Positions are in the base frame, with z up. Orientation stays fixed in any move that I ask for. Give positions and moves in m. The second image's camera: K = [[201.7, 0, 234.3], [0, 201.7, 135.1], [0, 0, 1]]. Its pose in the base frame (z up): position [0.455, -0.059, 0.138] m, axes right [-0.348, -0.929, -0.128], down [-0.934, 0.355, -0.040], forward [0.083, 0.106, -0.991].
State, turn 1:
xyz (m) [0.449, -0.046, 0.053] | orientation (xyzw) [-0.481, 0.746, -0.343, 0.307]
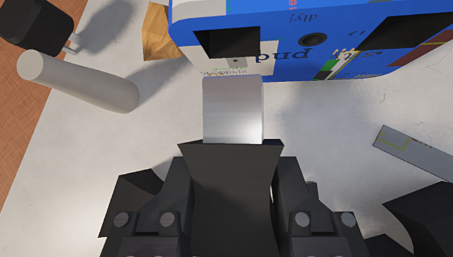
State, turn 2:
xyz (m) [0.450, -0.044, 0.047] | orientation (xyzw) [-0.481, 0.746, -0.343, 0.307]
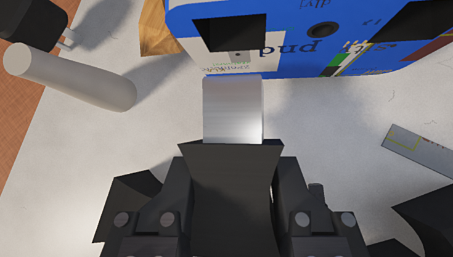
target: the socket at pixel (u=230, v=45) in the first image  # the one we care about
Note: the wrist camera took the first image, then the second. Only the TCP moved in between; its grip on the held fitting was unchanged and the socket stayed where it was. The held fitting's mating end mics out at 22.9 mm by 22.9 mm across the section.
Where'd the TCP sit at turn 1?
[0.449, -0.046, 0.053]
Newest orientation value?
[-0.481, 0.746, -0.343, 0.307]
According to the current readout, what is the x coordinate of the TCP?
0.450 m
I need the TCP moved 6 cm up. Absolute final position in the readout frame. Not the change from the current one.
[0.450, -0.044, 0.107]
